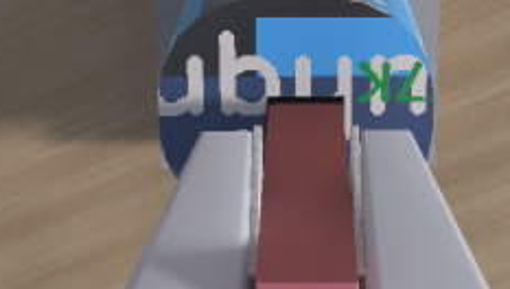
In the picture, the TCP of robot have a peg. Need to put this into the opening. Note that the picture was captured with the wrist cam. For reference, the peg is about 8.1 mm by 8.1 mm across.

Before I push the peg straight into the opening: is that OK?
Yes. It's lined up and straight, so push it straight in.
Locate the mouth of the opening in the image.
(305,133)
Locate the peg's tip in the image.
(306,138)
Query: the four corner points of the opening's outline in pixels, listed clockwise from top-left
(265,96), (344,95), (344,170), (266,170)
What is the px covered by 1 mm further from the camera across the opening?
8.4
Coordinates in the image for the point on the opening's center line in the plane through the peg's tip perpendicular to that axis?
(305,138)
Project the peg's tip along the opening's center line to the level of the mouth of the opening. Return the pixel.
(306,133)
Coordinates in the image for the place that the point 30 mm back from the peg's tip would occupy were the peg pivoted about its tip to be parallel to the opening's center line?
(306,248)
